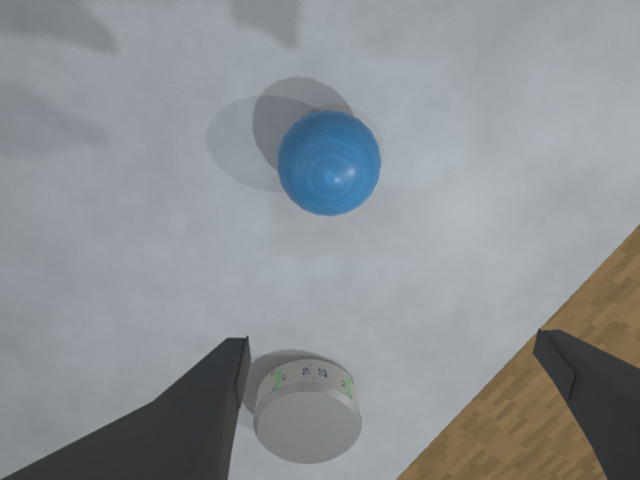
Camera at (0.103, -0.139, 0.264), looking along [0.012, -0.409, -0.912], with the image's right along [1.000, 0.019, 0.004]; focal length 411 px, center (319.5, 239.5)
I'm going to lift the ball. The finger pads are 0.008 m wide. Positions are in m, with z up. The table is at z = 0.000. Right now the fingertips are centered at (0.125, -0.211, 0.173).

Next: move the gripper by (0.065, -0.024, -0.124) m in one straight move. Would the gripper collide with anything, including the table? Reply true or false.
false

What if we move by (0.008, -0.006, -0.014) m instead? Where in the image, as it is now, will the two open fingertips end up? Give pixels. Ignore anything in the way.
(284, 334) and (536, 328)

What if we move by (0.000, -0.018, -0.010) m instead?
(257, 373) and (506, 367)

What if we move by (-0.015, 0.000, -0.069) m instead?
(238, 242) and (421, 238)

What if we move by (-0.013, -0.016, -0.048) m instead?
(238, 301) and (435, 296)

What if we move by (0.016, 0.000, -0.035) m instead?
(311, 283) and (533, 278)

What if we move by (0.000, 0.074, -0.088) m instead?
(274, 53) and (471, 47)
